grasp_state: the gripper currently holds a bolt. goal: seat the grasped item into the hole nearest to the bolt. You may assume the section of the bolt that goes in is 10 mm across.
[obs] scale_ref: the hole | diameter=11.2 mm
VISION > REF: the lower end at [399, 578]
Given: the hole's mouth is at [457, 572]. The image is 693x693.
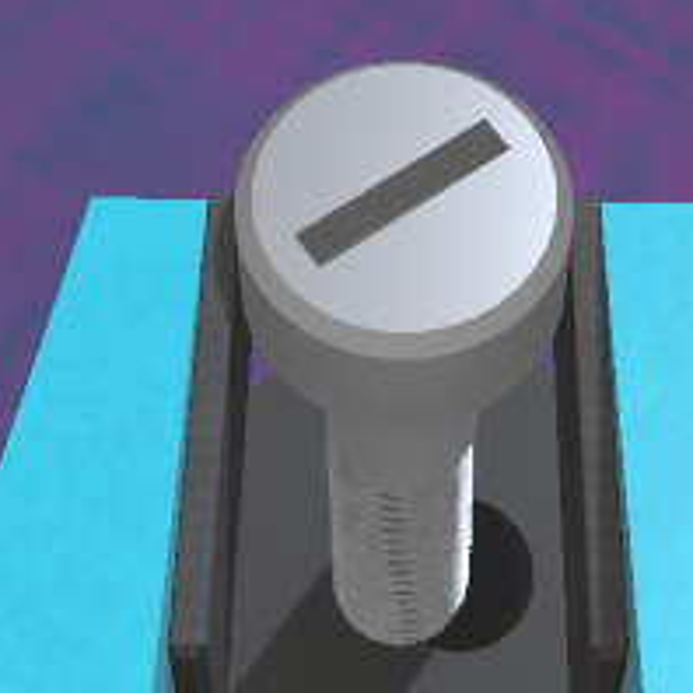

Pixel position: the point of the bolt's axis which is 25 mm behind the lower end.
[401, 413]
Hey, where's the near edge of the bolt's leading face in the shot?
[396, 646]
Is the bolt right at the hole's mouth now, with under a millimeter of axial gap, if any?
yes
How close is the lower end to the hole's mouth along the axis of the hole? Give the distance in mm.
0 mm
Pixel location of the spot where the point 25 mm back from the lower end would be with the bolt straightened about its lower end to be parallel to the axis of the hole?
[401, 413]
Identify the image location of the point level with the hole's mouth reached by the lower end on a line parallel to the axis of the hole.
[399, 578]
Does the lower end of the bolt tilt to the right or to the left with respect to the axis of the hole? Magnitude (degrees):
0 deg
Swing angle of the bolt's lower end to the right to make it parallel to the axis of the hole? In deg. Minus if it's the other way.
0
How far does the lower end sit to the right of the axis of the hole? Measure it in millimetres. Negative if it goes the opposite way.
-4
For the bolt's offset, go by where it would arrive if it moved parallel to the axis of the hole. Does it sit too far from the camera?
No.
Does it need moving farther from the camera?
Yes.
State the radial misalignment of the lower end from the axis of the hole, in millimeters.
4 mm
